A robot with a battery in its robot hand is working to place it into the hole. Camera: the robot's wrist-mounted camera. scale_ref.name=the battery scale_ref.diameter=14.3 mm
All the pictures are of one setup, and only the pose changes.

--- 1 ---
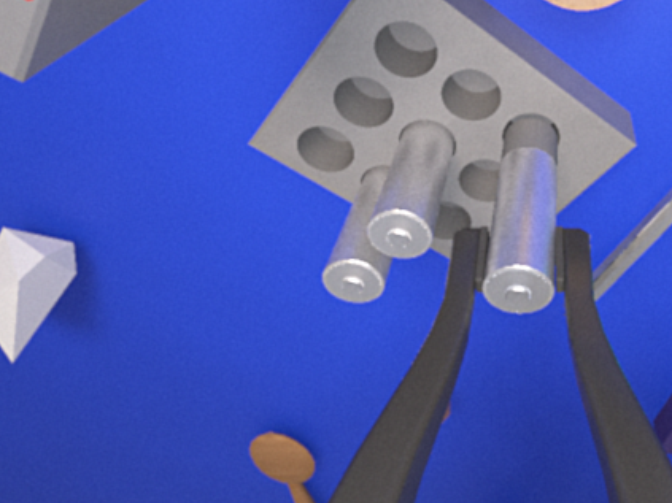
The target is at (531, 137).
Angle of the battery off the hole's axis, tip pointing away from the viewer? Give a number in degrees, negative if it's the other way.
-2.4

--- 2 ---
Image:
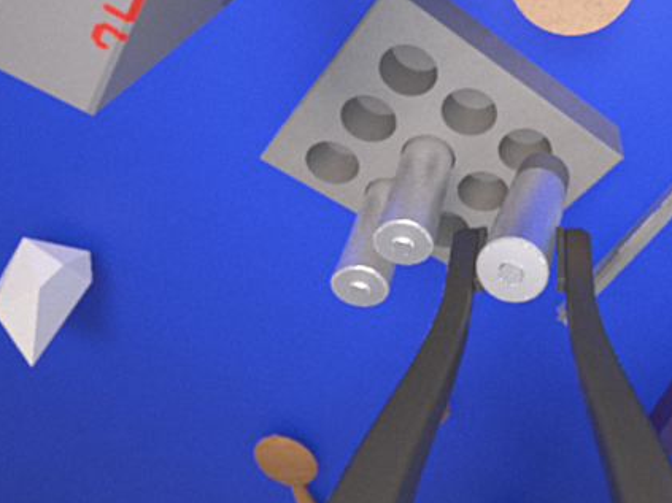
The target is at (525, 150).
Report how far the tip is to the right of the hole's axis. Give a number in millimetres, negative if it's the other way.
5.4
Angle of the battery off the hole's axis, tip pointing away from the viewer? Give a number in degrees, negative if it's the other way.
15.7

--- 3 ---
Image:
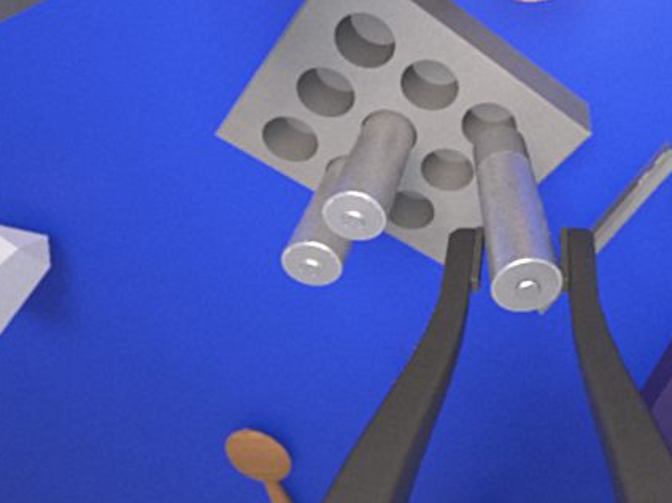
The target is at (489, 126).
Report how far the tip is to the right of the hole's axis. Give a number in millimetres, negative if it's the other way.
3.5
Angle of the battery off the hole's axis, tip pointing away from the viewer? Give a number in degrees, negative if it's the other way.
2.1

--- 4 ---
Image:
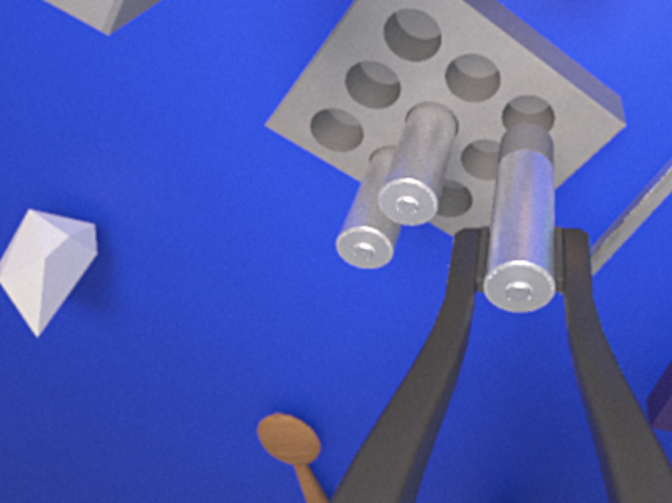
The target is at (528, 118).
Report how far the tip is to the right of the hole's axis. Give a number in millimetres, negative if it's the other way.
0.0
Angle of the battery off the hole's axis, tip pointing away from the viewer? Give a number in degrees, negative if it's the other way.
0.0

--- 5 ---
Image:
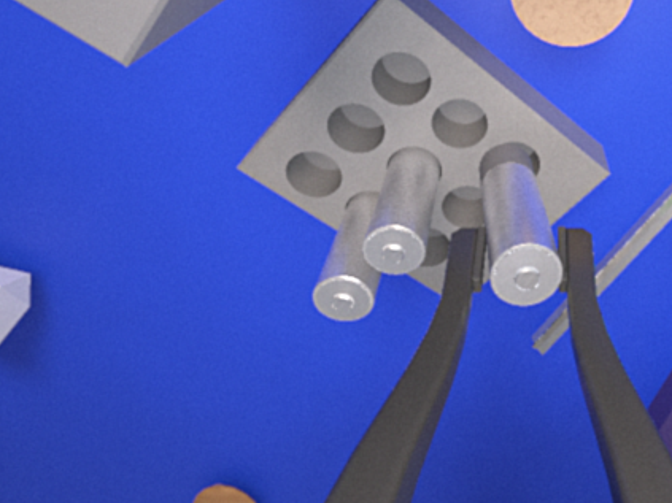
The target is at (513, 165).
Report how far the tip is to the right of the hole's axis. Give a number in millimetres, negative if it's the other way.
-2.2
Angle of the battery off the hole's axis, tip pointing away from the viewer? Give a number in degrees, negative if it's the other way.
6.7

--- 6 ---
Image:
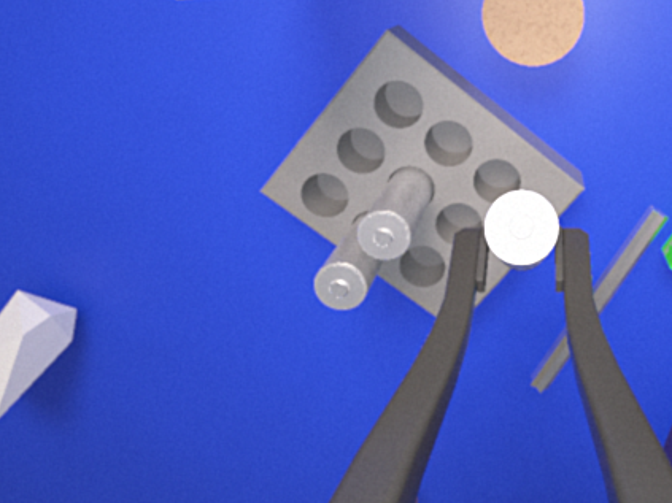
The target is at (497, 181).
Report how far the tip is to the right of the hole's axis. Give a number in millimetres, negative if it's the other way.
9.7
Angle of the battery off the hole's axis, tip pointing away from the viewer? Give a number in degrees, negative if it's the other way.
29.9

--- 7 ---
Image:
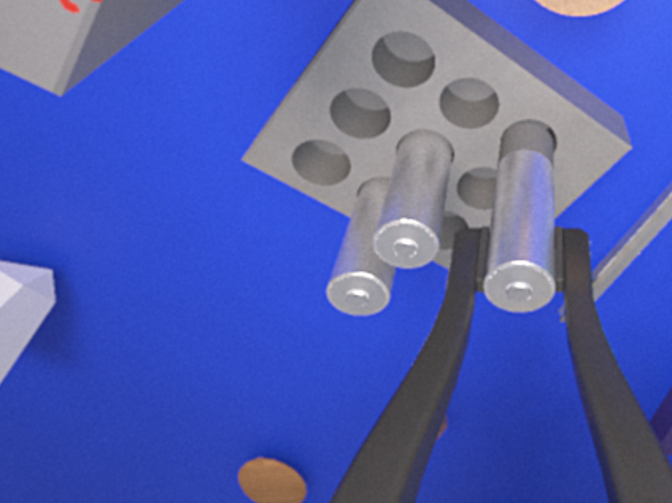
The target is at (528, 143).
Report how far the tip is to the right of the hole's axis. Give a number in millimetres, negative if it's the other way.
-0.5
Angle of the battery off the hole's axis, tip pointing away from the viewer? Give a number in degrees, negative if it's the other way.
-0.2

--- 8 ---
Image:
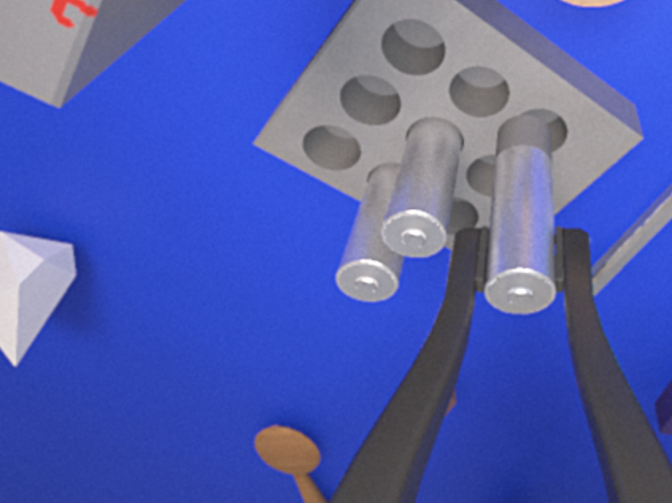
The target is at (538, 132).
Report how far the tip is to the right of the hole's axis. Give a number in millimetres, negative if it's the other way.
-3.9
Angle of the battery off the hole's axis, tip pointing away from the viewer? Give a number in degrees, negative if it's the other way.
-2.8
